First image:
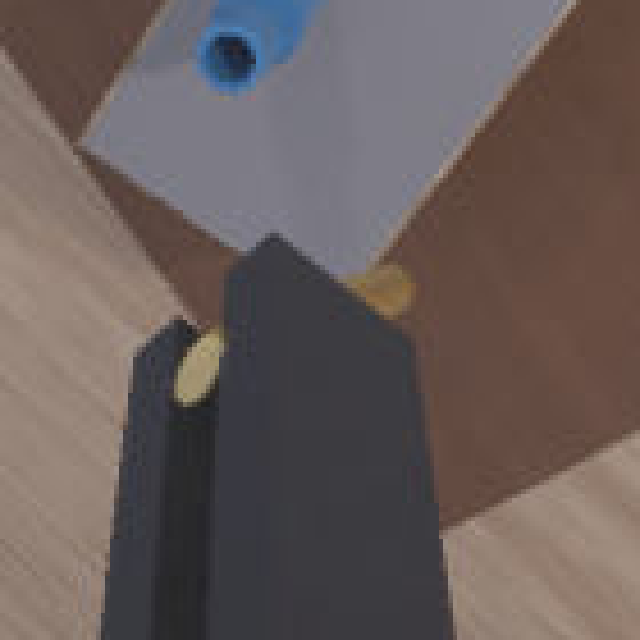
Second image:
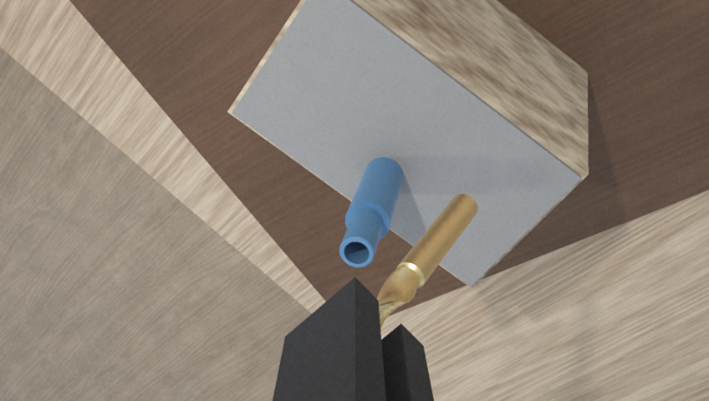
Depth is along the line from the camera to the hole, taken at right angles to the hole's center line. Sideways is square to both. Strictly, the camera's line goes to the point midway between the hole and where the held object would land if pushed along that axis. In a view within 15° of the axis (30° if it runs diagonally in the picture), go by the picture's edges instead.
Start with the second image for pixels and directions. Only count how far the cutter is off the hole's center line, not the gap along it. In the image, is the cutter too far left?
No

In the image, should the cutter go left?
Yes

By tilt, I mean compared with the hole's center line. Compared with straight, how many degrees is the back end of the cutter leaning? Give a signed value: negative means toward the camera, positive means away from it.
+11°

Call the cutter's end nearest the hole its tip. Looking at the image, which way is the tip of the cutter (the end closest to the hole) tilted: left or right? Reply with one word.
right

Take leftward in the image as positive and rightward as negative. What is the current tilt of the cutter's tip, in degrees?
-18°

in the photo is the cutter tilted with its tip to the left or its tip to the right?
right

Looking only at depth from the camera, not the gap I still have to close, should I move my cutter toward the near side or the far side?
Toward the far side.
